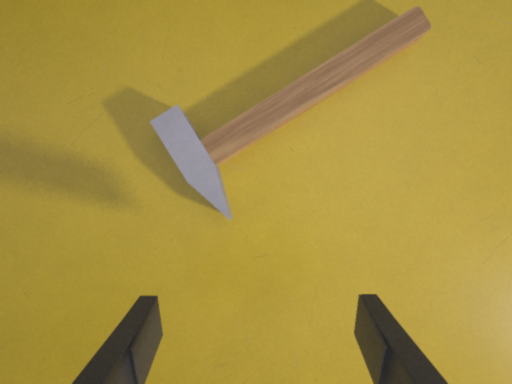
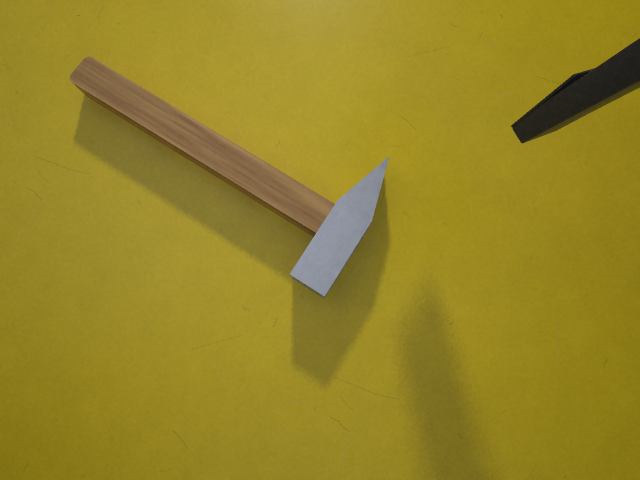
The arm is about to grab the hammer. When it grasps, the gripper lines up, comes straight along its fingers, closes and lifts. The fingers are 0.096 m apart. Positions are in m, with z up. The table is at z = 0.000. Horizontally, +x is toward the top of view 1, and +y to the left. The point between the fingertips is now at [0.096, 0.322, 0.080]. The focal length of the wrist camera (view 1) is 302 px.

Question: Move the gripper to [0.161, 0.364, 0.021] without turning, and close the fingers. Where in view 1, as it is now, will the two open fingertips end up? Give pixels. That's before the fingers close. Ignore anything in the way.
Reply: [127, 185] and [266, 184]

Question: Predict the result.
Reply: It slips out of the fingers as they lift.

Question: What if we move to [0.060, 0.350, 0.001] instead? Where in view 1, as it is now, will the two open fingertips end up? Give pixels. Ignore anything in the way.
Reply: [155, 320] and [283, 319]

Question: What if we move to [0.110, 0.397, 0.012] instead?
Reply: [86, 257] and [220, 256]

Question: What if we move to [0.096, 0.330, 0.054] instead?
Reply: [160, 297] and [326, 296]

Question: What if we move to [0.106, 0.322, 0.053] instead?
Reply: [175, 279] and [341, 278]

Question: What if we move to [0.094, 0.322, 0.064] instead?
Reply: [168, 306] and [345, 305]

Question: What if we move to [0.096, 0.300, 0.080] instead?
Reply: [204, 315] and [400, 314]

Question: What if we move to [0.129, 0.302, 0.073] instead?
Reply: [203, 245] and [390, 244]
